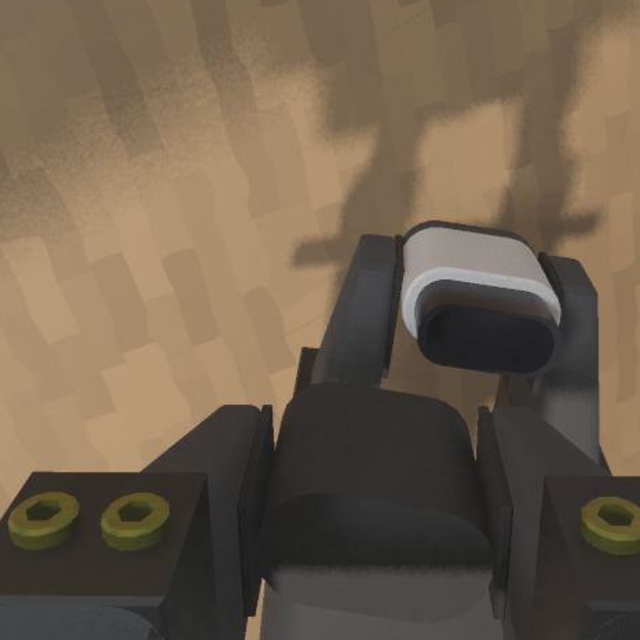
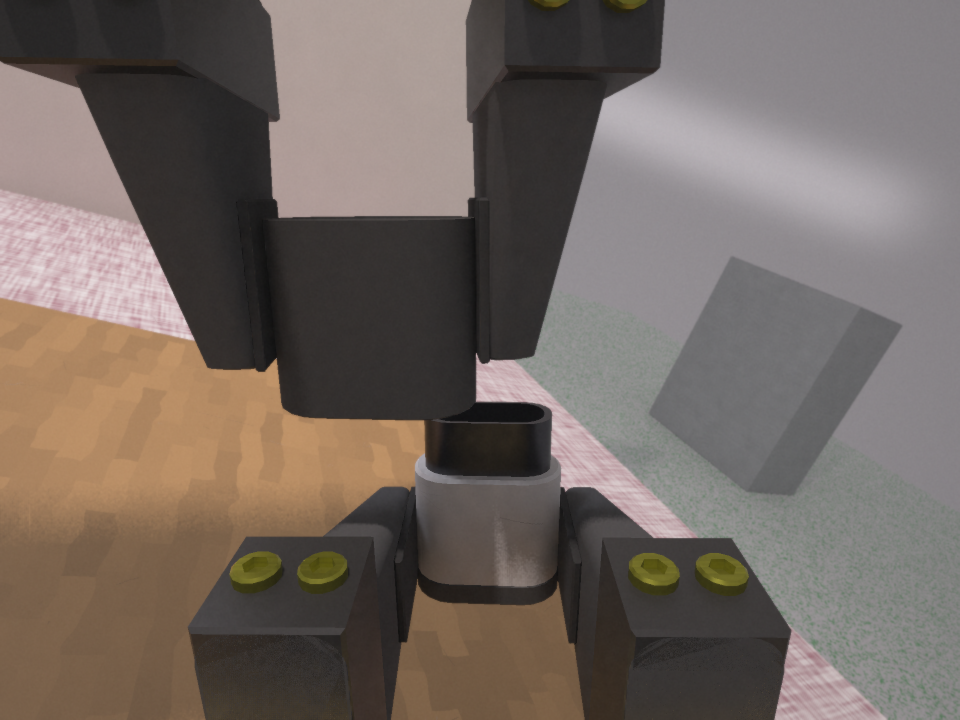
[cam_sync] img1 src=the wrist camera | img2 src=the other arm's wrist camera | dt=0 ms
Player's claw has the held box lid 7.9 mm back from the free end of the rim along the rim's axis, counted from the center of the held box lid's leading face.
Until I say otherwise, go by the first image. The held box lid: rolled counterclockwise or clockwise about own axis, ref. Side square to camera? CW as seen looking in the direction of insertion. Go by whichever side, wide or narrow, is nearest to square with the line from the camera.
Clockwise
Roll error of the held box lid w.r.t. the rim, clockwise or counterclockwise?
Clockwise
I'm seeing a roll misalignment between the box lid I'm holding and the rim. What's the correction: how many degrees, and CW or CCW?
2° CCW
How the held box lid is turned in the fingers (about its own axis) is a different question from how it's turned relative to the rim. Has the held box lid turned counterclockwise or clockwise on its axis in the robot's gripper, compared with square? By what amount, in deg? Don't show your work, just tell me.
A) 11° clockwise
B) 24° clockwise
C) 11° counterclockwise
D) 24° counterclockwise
A
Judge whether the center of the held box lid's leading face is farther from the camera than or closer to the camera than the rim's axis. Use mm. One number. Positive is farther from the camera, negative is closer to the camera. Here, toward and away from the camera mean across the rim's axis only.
10.1
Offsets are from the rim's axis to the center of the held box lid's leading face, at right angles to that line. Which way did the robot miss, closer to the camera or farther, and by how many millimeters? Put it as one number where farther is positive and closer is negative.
+10.1 mm
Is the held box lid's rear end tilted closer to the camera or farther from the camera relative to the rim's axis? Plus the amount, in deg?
0°
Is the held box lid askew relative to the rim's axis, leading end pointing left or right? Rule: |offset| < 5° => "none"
none
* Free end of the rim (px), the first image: (490, 341)
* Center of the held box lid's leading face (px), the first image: (375, 436)
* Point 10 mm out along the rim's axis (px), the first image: (499, 371)
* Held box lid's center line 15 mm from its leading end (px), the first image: (374, 496)
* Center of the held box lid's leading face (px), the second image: (380, 399)
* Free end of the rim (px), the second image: (487, 411)
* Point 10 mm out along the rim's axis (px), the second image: (487, 360)
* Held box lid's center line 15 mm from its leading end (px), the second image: (375, 305)
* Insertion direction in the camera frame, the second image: [0.00, 0.96, 0.28]
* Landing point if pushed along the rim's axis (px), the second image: (382, 445)
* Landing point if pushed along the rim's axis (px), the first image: (375, 410)
